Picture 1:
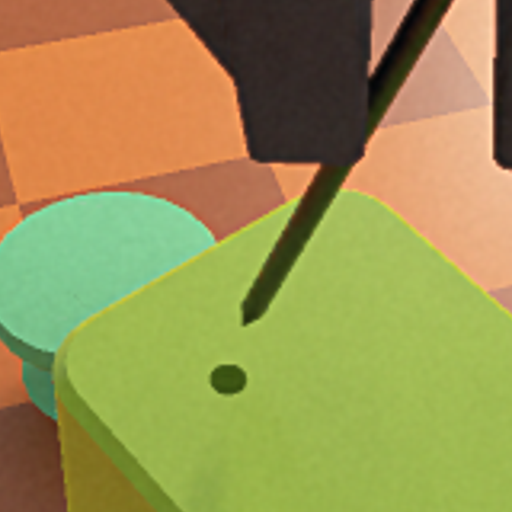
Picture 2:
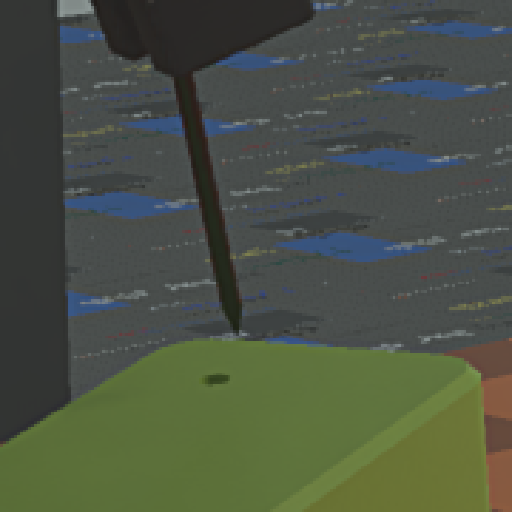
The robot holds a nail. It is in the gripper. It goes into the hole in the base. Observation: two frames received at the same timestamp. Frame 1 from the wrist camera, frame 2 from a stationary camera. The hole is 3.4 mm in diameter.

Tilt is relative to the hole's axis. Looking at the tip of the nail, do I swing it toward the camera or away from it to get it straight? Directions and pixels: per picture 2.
Toward
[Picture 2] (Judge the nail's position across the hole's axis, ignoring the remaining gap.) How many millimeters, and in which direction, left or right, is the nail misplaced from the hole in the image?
3 mm, right
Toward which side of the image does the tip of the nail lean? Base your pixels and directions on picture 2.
Right
